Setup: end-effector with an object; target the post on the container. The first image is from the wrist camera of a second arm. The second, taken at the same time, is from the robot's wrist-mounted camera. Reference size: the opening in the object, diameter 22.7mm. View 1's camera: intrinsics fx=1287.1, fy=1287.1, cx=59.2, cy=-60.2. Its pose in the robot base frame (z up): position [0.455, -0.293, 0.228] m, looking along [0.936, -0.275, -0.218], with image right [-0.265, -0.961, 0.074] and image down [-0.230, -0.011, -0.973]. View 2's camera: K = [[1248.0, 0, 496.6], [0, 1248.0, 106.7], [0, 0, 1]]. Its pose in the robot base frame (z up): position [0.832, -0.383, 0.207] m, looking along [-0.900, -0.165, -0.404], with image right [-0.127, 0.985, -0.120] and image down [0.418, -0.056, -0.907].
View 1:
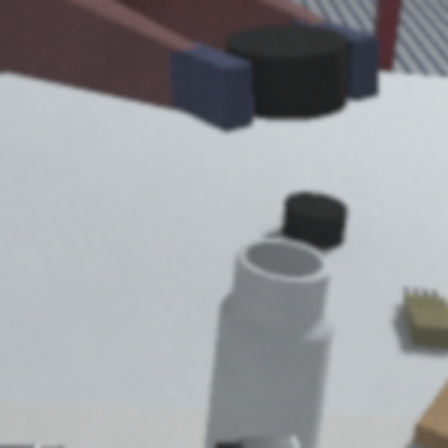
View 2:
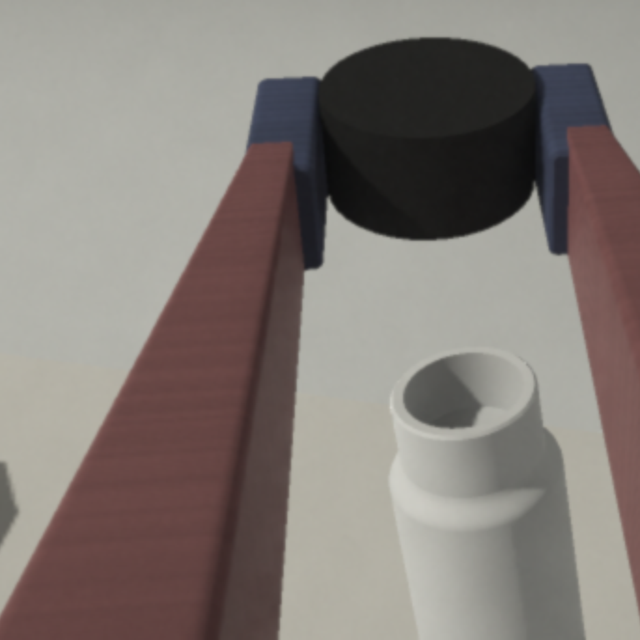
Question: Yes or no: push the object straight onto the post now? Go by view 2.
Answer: No. Tilt the object's tail end 5 degrees left and 5 degrees away from the camera, pivoting on its bottom. Move the object 4.5 mm away from the camera. Then slide it straight on.

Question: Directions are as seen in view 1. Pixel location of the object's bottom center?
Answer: x=287, y=102

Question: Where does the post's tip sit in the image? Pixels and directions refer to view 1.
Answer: x=283, y=259

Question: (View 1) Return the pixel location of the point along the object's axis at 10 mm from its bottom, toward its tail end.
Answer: x=286, y=58

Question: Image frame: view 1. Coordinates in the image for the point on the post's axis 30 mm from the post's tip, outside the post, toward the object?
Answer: x=298, y=131

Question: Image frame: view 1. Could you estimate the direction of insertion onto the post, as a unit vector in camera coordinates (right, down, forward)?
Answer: [-0.07, 0.97, 0.22]

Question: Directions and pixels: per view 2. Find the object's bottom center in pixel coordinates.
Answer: x=431, y=182

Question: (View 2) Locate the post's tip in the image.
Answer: x=463, y=389

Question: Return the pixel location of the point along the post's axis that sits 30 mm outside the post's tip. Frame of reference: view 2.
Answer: x=433, y=201

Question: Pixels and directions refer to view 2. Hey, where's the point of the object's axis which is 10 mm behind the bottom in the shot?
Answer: x=428, y=113

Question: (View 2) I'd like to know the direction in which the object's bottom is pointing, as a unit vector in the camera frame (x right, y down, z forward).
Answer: [0.01, 0.88, 0.48]

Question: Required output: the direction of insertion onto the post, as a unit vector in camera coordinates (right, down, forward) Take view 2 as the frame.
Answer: [0.12, 0.91, 0.40]

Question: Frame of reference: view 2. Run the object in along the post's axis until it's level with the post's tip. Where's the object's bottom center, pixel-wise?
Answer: x=467, y=408

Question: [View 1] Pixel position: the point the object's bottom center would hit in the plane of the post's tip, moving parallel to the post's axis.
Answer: x=269, y=250

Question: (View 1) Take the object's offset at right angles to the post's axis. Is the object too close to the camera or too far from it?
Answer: Too far
